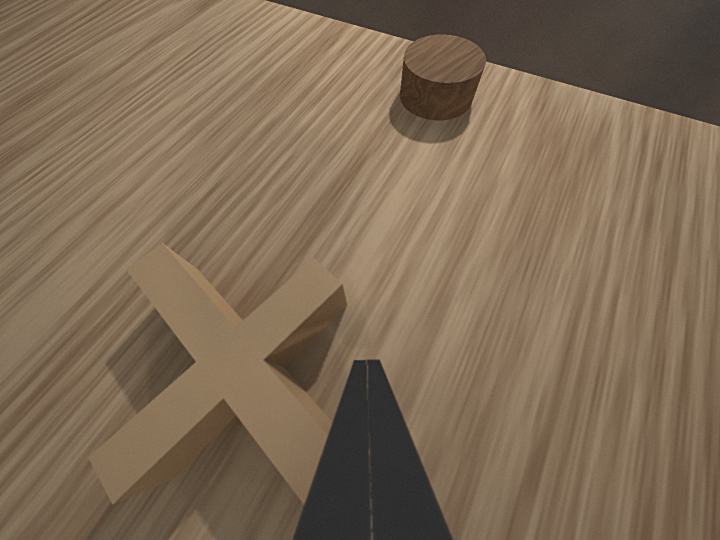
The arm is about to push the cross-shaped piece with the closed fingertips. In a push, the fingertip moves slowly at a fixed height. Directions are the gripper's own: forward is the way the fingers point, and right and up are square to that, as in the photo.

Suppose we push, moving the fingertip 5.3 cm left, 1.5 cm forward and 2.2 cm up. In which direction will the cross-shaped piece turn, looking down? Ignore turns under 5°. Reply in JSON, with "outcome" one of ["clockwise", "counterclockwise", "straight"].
{"outcome": "counterclockwise"}
